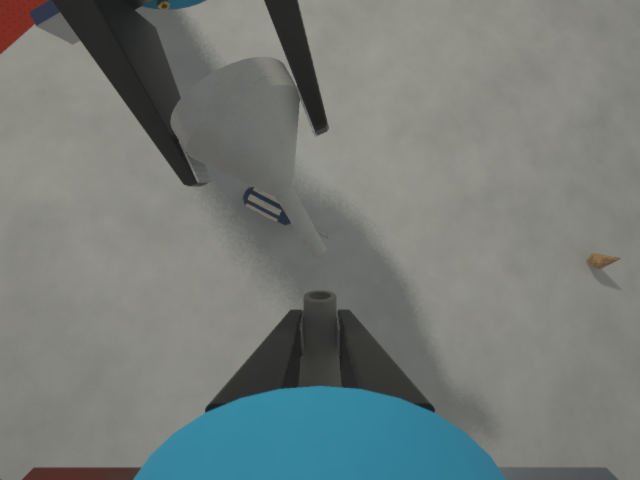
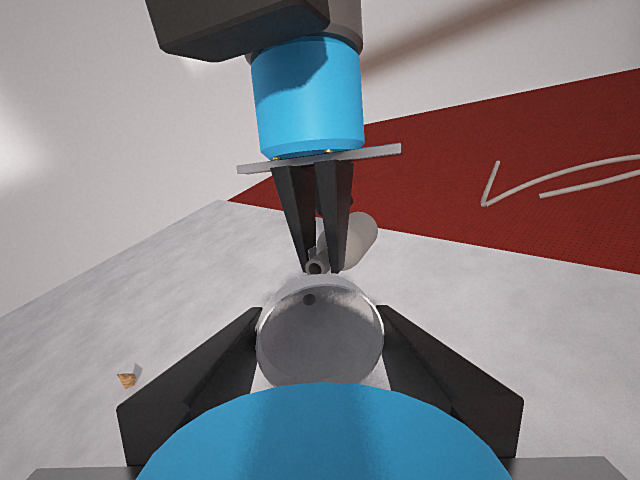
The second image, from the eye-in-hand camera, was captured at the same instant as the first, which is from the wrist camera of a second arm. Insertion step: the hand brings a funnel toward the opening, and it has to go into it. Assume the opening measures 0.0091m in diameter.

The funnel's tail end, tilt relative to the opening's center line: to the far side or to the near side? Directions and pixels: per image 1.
far side
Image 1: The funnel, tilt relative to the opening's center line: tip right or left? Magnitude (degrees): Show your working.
Tip at (319,253)
50 mm back along its center line: (256,143)
If it were straight, that would be at (319,124)
The difference has a component of 64.6 px left
At about 2.59 px/mm, that's 64.6 / 2.59 = 24.9 mm
Its tail end leans asin(24.9 / 50) = 30° that way, so its tip points right
Answer: 30° right
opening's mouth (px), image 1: (320,295)
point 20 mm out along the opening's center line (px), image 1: (320,248)
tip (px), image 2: (303,279)
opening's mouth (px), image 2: (314,269)
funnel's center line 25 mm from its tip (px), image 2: (308,297)
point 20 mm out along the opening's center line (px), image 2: (302,280)
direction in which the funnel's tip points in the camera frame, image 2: [-0.16, -0.23, 0.96]
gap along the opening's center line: 17.9 mm
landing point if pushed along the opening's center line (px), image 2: (314,269)
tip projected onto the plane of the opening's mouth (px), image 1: (319,295)
